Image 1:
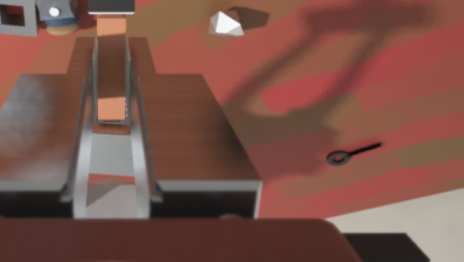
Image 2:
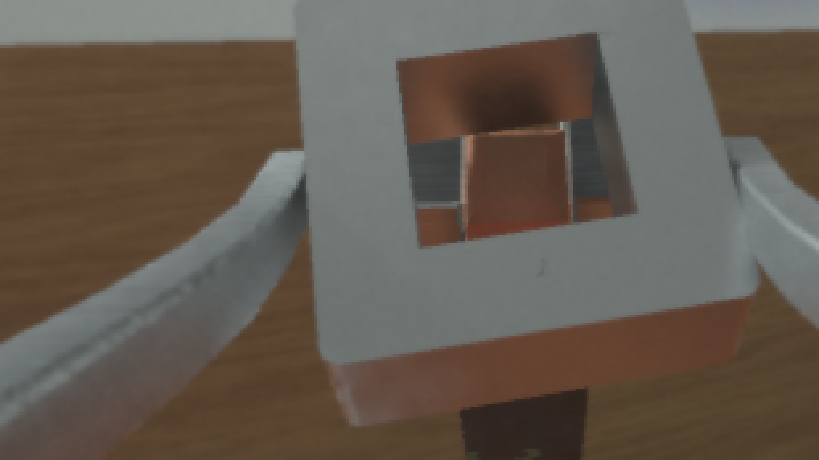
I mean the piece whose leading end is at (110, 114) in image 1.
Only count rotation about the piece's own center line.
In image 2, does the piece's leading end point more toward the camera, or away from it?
away
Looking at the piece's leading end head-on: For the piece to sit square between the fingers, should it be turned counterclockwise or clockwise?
counterclockwise
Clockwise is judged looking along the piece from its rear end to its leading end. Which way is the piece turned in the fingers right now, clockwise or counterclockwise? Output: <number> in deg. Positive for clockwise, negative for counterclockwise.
-7.6
